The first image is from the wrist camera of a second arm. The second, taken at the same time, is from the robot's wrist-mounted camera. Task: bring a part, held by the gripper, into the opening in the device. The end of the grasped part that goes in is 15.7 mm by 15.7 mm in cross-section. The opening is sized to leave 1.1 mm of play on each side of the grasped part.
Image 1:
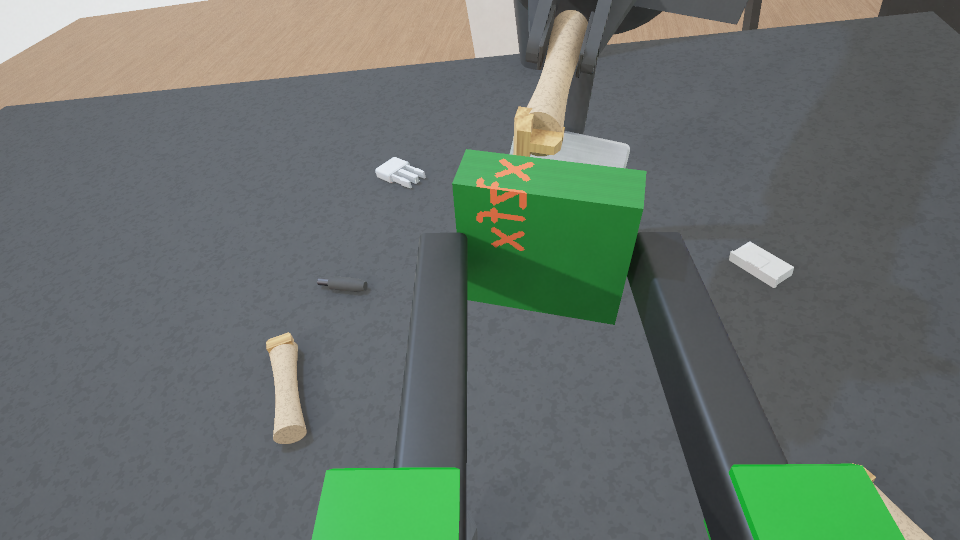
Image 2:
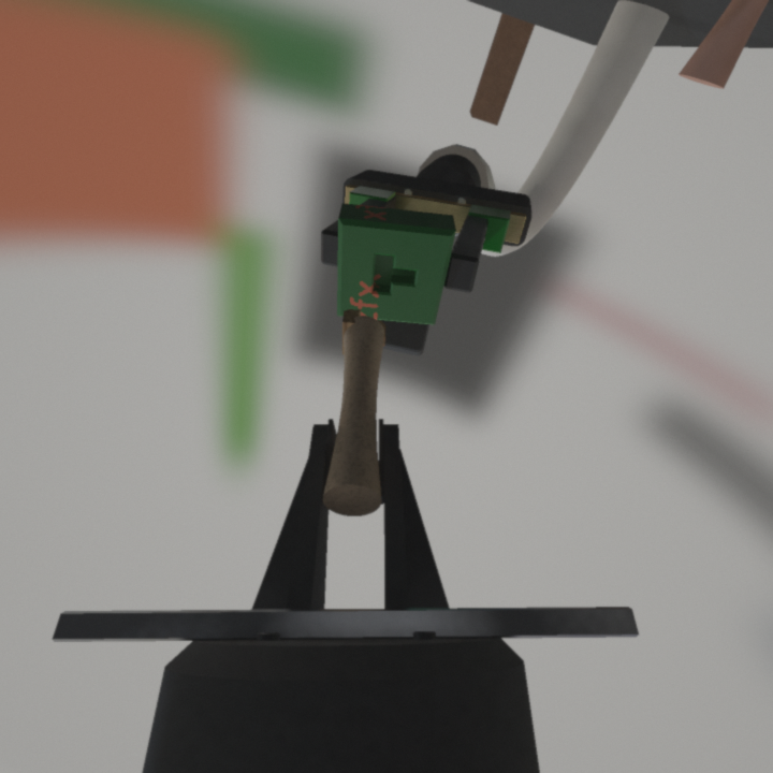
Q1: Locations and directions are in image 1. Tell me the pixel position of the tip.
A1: [535, 148]
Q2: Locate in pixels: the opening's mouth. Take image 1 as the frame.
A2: [553, 224]
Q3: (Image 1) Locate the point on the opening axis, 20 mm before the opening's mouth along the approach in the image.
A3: [563, 180]
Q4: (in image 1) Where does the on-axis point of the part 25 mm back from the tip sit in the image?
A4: [548, 103]
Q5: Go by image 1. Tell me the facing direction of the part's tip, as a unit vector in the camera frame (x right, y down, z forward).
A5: [-0.25, 0.76, -0.60]
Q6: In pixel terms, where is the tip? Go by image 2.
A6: [365, 323]
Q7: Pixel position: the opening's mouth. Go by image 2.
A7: [394, 276]
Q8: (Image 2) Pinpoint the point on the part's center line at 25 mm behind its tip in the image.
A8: [361, 369]
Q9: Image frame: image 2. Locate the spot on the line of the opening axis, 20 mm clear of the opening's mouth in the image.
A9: [394, 303]
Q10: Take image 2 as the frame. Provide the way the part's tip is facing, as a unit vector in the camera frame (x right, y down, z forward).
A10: [0.01, -0.74, 0.67]
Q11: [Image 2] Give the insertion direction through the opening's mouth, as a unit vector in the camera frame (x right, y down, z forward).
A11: [0.02, -0.72, 0.70]
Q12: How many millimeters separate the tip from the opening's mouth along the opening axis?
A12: 30 mm
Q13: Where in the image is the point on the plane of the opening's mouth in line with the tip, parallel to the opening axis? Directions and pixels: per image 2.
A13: [369, 281]
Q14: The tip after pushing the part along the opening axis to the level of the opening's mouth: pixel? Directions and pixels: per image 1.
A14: [517, 210]
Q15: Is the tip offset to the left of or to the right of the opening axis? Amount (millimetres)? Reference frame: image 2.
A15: 11 mm left
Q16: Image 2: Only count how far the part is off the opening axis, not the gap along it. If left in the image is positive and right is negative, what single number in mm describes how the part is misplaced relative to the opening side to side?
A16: +11 mm
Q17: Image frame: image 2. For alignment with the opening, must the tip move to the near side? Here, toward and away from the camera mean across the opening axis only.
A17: Yes
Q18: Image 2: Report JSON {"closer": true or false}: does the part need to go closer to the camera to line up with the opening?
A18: {"closer": true}
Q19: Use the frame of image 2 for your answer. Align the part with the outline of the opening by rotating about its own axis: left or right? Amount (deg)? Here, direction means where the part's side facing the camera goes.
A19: 1 deg right
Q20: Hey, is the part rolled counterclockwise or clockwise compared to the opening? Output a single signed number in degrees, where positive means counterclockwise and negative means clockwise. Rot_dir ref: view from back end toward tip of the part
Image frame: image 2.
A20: 1
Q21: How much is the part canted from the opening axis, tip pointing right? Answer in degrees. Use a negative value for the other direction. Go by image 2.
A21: -1
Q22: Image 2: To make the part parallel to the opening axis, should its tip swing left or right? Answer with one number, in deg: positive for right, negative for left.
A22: 1
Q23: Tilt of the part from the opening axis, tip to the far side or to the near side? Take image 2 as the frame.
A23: Near side
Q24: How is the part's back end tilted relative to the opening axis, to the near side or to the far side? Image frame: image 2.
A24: Far side
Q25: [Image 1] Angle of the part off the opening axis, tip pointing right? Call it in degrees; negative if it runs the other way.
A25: -1
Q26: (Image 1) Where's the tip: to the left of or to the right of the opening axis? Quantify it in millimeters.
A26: 11 mm left
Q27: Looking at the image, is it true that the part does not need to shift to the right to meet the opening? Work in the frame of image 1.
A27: No
